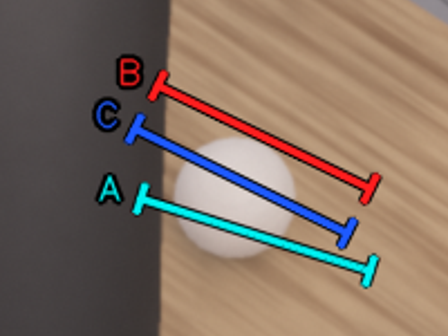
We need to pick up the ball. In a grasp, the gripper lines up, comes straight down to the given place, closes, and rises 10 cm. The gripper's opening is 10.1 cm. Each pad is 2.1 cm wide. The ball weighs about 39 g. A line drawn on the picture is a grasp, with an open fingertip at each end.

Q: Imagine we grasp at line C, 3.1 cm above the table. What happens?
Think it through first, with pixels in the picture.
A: Open fingertips: (134, 128) and (347, 233)
Way in: clear.
The fingers overlap it by 1.9 cm from their tips.
Width at the pads: 4.7 cm
Once gripped, the pads press on it about 10° from head-on.
Weight: about 39 g
Center of mass: (234, 197), 0.6 cm horizontally from the middle of where it's gripped
The pads can hold that.
Answer: It's held firmly, and lifts cleanly.
